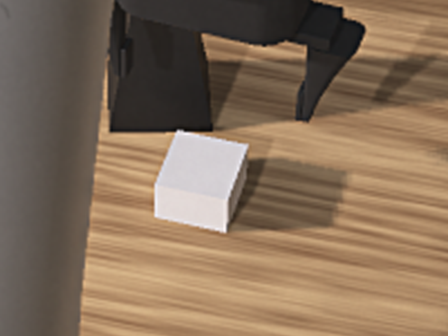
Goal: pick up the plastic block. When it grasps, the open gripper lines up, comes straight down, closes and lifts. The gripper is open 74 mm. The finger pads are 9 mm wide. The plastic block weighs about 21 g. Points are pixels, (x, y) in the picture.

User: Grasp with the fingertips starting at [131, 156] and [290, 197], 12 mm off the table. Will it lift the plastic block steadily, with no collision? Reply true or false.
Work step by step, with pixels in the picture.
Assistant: Way in: clear.
The fingers overlap it by 8 mm from their tips.
Width at the pads: 32 mm
Once gripped, the pads press on it head-on.
Weight: about 21 g
Center of mass: [201, 181], 2 mm horizontally from the middle of where it's gripped
The pads can hold that.
Answer: true
